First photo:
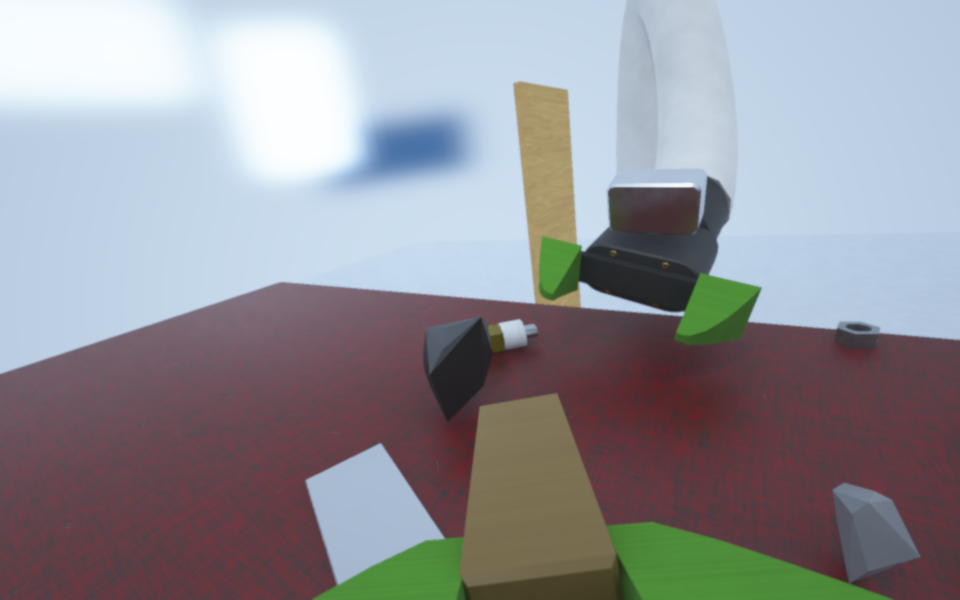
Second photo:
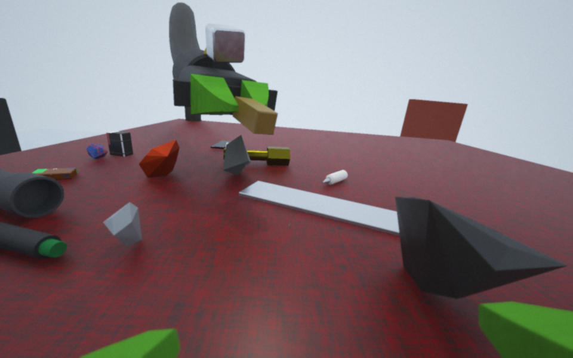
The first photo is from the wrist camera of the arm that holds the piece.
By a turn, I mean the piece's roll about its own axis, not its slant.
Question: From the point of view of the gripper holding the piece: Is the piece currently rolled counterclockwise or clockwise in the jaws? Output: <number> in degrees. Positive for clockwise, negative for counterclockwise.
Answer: -4

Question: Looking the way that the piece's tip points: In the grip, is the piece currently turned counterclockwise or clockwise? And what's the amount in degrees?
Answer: 4° counterclockwise

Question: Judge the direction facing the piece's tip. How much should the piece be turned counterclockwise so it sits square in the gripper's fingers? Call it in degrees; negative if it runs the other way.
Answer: 4

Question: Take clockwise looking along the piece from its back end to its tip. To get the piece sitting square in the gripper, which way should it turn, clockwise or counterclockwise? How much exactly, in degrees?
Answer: 4° clockwise
